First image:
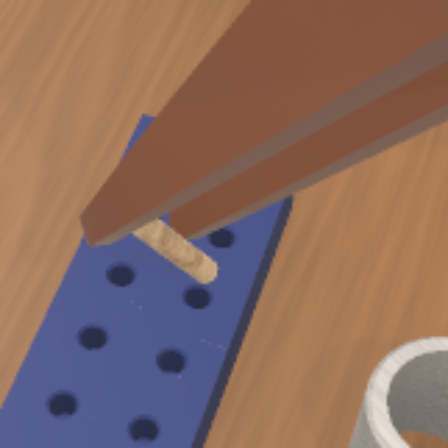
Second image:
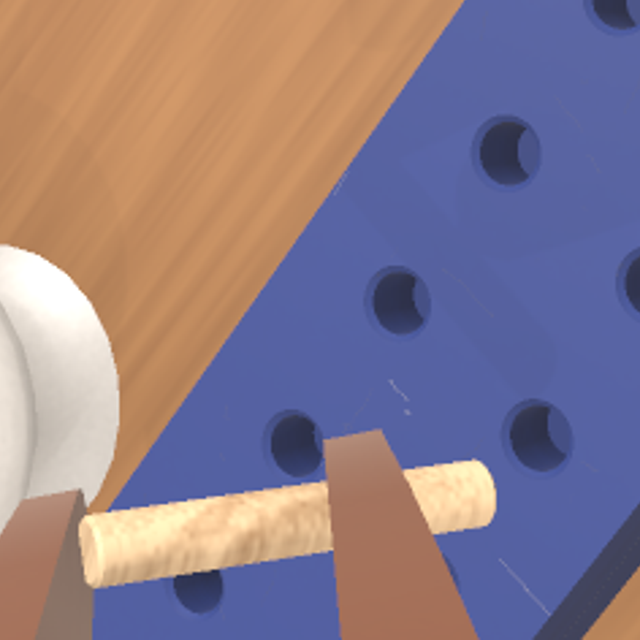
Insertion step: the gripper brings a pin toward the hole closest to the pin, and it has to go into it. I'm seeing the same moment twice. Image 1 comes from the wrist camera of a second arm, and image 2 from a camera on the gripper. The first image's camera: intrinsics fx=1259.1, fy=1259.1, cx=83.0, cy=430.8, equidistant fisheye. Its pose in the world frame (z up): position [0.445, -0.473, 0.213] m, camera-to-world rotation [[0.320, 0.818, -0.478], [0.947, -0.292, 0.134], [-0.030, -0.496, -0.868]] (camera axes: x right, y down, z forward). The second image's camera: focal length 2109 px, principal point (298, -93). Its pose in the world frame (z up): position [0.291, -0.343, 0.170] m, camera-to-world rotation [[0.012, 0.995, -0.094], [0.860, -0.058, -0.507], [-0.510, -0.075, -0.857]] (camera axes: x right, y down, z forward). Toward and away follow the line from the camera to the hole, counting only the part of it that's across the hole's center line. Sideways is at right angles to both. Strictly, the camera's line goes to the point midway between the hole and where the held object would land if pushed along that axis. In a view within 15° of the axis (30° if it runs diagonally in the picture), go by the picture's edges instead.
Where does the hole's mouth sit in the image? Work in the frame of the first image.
(198, 296)
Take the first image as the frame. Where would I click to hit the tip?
(207, 271)
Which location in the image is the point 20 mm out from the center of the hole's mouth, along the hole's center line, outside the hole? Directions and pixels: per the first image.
(203, 230)
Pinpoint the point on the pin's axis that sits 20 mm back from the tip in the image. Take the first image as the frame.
(154, 233)
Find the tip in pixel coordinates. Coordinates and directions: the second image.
(481, 492)
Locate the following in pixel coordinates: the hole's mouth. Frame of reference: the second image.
(536, 439)
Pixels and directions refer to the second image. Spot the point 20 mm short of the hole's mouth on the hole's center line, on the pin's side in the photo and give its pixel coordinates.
(417, 480)
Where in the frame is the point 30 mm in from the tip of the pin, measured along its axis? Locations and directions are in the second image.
(96, 550)
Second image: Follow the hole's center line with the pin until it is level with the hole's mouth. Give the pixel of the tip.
(541, 470)
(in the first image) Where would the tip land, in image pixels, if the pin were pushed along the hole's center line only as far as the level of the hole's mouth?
(204, 305)
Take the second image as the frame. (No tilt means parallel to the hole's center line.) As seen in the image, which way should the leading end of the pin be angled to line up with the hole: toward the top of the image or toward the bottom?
top
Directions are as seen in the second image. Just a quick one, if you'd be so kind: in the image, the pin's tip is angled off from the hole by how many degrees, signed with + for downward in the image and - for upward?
+9°
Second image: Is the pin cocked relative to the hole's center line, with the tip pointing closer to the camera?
Yes
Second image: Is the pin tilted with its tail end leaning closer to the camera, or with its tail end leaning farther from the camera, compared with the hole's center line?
Farther
